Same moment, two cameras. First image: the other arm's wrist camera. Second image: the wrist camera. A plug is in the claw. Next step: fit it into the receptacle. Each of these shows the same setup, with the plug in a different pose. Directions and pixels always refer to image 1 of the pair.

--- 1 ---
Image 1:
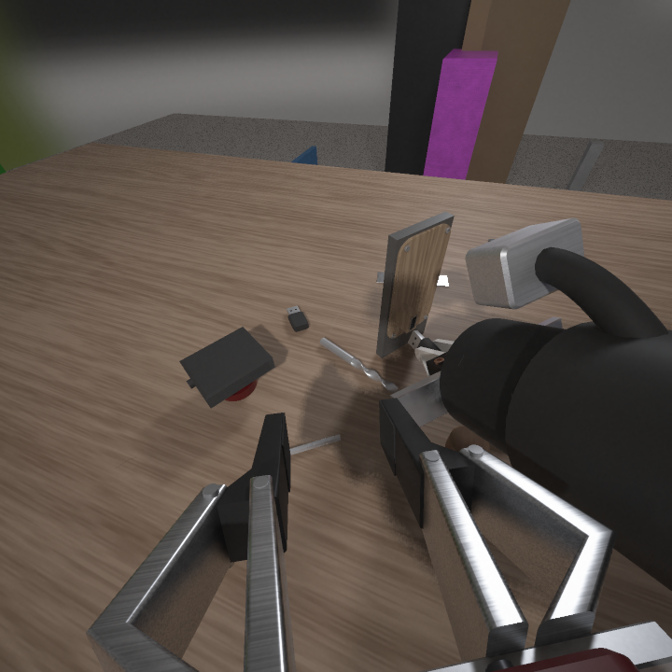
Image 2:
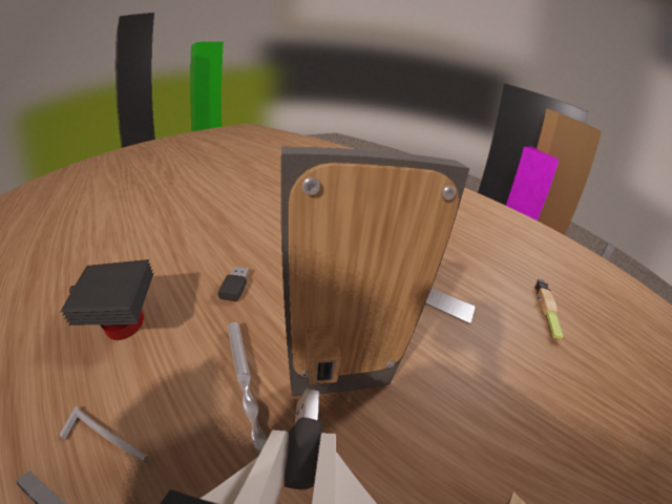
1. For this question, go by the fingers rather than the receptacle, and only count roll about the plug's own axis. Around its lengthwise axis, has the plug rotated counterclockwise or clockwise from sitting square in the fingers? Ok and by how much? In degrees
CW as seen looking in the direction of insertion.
23 degrees clockwise
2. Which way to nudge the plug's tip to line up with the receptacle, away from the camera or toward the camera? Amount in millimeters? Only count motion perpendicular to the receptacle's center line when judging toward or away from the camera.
0.5 mm away
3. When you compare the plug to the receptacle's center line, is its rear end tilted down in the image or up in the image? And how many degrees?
6 degrees down
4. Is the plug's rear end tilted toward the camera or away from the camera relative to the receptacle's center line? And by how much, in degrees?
10 degrees toward
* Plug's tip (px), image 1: (412, 336)
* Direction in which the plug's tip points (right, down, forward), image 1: [-0.40, -0.61, 0.69]
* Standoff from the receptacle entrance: 7.2 mm

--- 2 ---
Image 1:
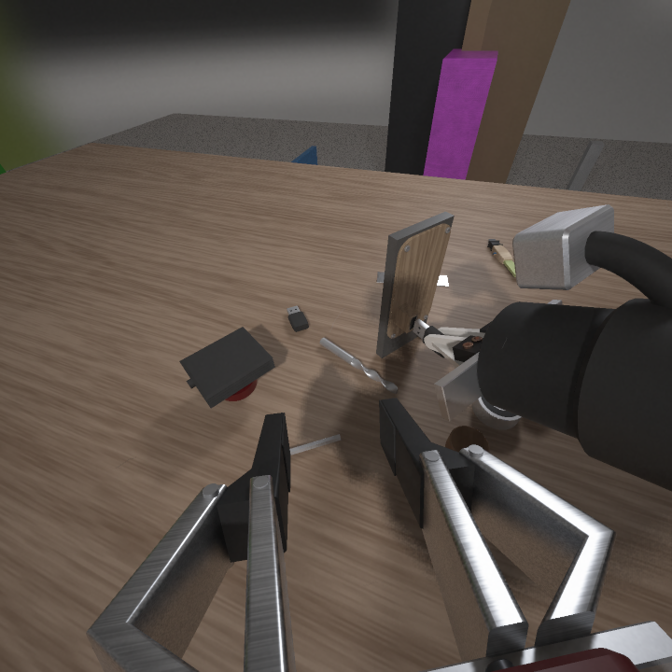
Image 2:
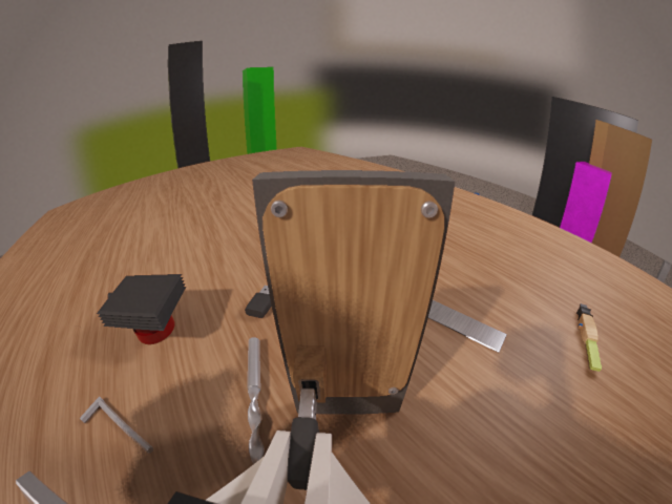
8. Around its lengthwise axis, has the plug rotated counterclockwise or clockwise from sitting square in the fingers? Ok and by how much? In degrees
0 degrees
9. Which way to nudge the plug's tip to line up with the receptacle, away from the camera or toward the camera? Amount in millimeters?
0.0 mm
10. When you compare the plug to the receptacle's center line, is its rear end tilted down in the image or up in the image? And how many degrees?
0 degrees
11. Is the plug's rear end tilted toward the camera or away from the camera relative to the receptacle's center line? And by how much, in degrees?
0 degrees
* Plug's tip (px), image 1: (415, 325)
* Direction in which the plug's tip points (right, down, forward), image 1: [-0.57, -0.59, 0.57]
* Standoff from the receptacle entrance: 2.9 mm

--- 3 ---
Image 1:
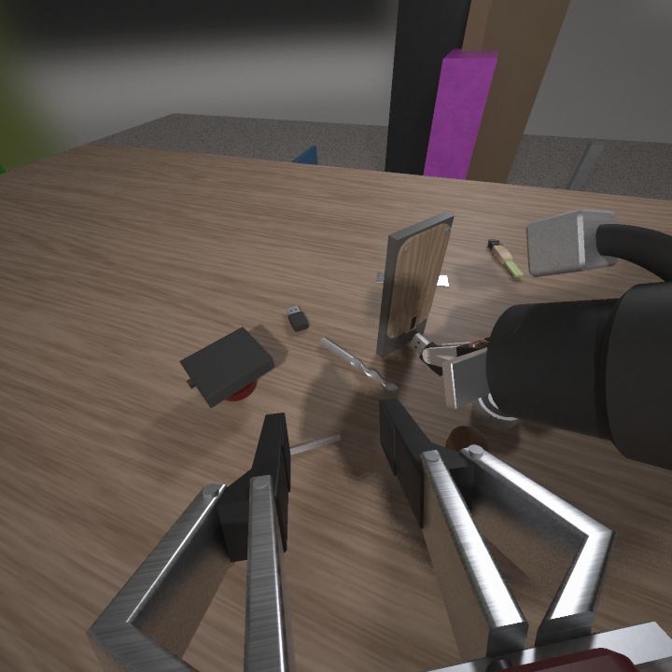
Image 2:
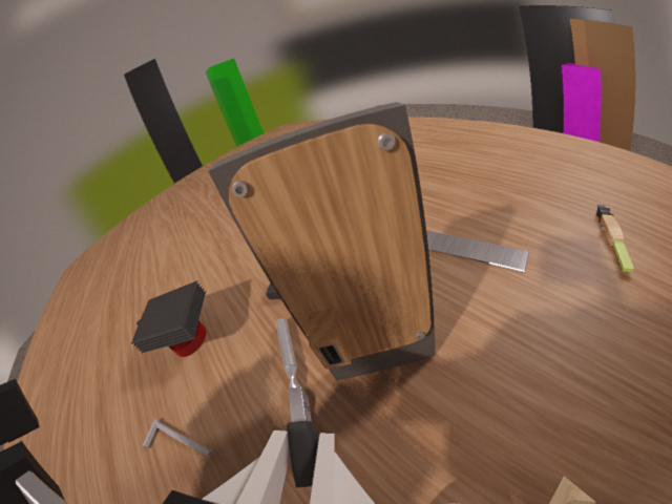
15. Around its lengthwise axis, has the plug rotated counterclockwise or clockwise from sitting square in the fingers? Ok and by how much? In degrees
4 degrees counterclockwise
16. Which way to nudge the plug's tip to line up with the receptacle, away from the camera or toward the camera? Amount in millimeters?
8.3 mm away
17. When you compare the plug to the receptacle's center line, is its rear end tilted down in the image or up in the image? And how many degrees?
3 degrees down
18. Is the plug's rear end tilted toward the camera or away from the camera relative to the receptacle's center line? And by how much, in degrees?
8 degrees away
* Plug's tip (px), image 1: (413, 338)
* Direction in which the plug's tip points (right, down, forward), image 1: [-0.61, -0.66, 0.44]
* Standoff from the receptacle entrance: 12.8 mm

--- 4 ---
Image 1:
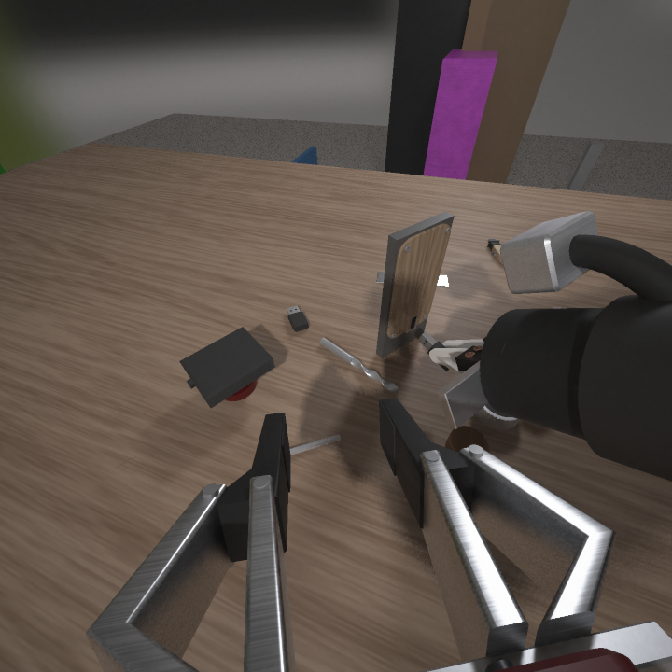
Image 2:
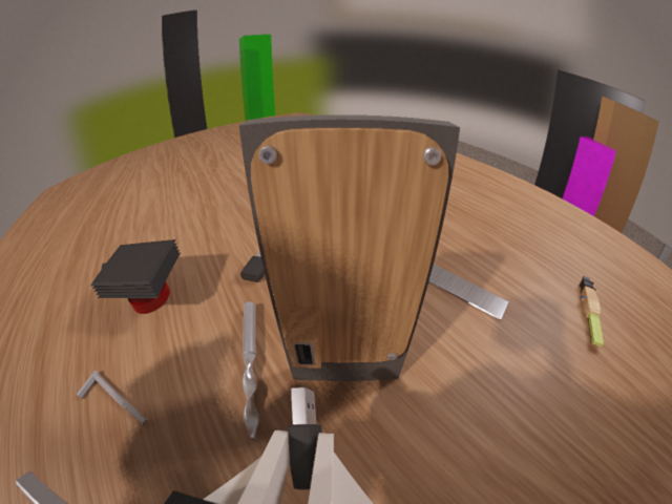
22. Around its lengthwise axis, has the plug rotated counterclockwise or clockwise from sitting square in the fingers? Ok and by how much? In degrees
9 degrees counterclockwise
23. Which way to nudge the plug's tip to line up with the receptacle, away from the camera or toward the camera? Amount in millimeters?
4.1 mm toward
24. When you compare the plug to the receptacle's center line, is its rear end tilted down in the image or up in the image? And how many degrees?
7 degrees down
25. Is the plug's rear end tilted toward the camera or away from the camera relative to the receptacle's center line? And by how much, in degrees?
17 degrees away
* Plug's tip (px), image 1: (421, 335)
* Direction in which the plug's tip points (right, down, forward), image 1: [-0.63, -0.72, 0.29]
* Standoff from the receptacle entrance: 10.8 mm
